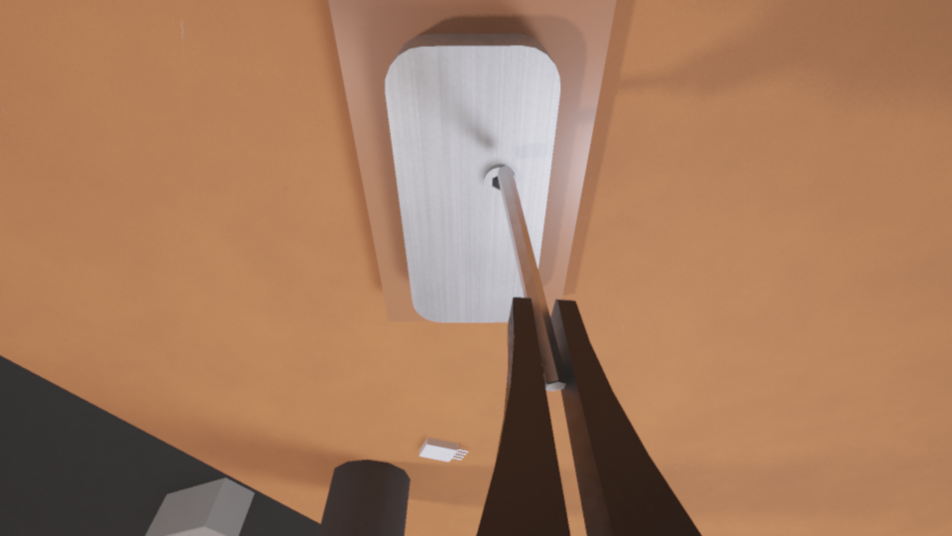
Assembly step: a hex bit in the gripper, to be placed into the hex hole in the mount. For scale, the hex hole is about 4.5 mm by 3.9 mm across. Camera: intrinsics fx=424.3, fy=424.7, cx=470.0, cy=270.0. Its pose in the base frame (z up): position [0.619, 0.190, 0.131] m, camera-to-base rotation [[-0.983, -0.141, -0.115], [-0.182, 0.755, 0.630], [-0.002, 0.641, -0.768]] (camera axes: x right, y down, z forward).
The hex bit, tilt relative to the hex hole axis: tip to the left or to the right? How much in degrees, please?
4 degrees left
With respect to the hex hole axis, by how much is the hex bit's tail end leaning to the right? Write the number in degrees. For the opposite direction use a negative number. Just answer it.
4
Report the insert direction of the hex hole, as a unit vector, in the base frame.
[0.00, 0.00, -1.00]
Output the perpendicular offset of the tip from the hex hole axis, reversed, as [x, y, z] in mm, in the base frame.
[-0.4, 5.9, 0.0]
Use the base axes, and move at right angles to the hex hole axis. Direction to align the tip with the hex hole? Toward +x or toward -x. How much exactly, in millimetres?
0 mm
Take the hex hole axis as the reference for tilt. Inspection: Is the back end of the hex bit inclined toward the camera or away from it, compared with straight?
The back end is inclined 10° away from the camera.
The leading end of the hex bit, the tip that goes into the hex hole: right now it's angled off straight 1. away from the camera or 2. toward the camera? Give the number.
2
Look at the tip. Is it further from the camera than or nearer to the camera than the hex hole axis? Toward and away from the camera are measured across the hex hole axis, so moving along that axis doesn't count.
nearer
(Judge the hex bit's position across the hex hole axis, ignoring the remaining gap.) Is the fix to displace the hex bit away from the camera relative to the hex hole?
Yes
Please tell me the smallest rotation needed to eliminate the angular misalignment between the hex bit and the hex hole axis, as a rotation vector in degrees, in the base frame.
[9, 7, 0]
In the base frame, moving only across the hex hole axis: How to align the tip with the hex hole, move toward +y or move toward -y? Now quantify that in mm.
6 mm +y
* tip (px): [504, 171]
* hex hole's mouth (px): [499, 182]
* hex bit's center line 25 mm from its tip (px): [521, 243]
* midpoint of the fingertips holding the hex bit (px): [539, 310]
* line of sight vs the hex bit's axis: 38 degrees
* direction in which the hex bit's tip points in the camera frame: [-0.09, -0.76, 0.65]
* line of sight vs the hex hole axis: 28 degrees
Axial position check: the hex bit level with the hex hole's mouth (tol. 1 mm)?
no
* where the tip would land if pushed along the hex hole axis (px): [503, 161]
